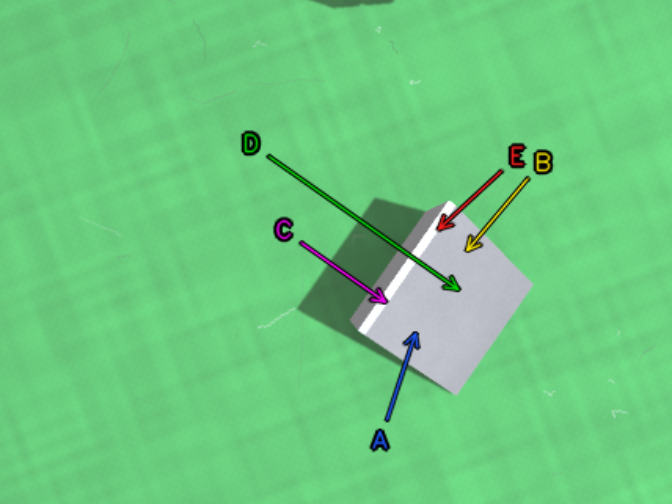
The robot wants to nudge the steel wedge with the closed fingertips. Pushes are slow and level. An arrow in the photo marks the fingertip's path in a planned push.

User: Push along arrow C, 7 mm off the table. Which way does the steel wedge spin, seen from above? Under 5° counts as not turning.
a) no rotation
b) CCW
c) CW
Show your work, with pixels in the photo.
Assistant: The push goes from (301, 242) to (385, 301).
In the photo, it goes mostly right.
The center of mass is at (432, 293).
The push's line passes below the center of mass.
Pushing right, below the center of mass, turns it counterclockwise.
Answer: b
